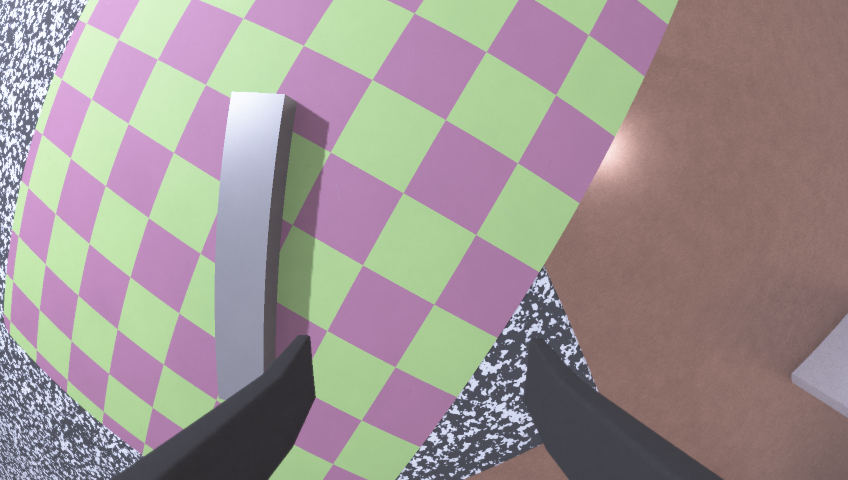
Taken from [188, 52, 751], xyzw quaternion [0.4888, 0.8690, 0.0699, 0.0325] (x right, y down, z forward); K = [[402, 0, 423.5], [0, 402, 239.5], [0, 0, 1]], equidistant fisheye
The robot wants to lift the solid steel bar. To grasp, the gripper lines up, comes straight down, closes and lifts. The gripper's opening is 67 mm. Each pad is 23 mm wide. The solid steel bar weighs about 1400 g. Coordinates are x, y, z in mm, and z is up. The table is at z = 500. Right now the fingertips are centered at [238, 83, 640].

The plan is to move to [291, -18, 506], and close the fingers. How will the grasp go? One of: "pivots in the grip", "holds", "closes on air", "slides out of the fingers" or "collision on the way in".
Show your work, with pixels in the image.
Open fingertips: [206, 257] and [295, 260]
Their height above the table: 6 mm
Way in: clear.
The fingers overlap it by 19 mm from their tips.
Width at the pads: 38 mm
Once gripped, the pads press on it about 5° from head-on.
Weight: about 1400 g
Center of mass: [247, 258], 2 mm horizontally from the middle of where it's gripped
The pads can hold that.
Answer: holds

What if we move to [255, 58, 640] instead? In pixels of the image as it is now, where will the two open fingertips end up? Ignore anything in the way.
[228, 366] and [431, 379]

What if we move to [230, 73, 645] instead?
[292, 337] and [520, 341]

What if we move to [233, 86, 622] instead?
[339, 339] and [529, 340]

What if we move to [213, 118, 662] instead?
[460, 398] and [680, 378]
